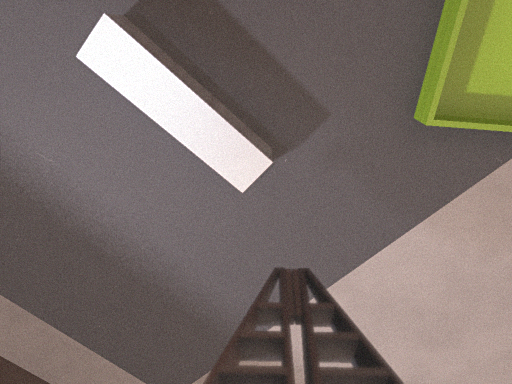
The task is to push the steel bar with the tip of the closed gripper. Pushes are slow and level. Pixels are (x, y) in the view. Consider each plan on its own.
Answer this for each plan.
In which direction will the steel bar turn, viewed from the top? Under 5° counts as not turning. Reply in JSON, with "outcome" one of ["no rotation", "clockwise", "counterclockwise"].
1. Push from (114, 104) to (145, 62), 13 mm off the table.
{"outcome": "clockwise"}
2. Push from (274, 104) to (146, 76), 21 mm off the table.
{"outcome": "counterclockwise"}
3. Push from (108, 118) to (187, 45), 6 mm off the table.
{"outcome": "clockwise"}
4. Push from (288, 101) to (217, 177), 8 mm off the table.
{"outcome": "clockwise"}
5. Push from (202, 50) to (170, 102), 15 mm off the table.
{"outcome": "counterclockwise"}
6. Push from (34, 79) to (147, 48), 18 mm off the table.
{"outcome": "clockwise"}
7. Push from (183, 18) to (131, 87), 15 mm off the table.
{"outcome": "counterclockwise"}
